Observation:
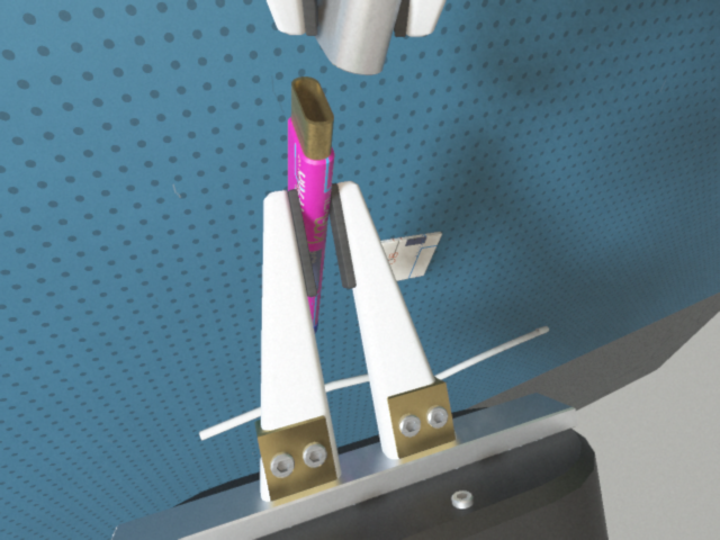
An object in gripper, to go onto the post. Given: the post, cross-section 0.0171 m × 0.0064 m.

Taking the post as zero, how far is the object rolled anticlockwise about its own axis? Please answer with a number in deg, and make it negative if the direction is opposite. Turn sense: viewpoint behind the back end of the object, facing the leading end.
0
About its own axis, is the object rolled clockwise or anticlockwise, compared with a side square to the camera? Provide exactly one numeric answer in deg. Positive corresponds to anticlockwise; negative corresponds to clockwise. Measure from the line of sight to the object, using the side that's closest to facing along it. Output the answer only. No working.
23
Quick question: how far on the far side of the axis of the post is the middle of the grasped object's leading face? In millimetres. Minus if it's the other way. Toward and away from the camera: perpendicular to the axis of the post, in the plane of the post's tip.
6.0
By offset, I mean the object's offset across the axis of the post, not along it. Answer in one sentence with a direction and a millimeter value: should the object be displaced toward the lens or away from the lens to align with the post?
It should be displaced 6.0 mm toward the lens.
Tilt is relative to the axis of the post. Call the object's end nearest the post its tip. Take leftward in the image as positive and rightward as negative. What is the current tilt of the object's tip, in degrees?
6°
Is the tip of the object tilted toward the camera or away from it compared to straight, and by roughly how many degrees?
Toward the camera, 10°
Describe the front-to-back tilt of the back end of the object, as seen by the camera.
Leaning away from the camera
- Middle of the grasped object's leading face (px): (346, 50)
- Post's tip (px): (312, 99)
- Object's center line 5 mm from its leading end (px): (351, 25)
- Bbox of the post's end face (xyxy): [291, 76, 333, 125]
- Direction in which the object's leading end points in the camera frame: [-0.24, 0.68, 0.69]
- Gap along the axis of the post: 8.7 mm
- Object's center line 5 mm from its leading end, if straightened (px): (349, 27)
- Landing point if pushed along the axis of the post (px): (342, 86)
